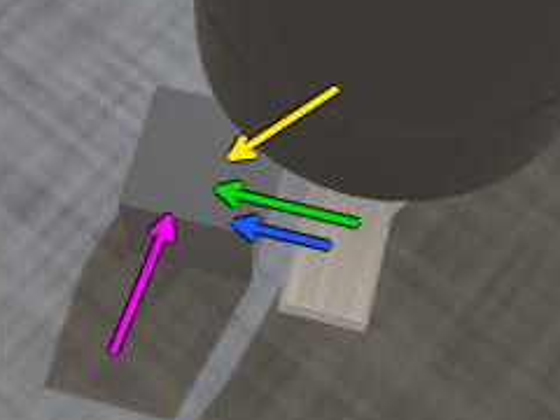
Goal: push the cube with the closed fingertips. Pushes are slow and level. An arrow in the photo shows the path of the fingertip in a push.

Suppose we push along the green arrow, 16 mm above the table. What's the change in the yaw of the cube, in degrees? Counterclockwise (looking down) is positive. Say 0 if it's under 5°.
0

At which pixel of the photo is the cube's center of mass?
[205, 185]

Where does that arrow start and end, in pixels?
From [356, 223] to [219, 189]
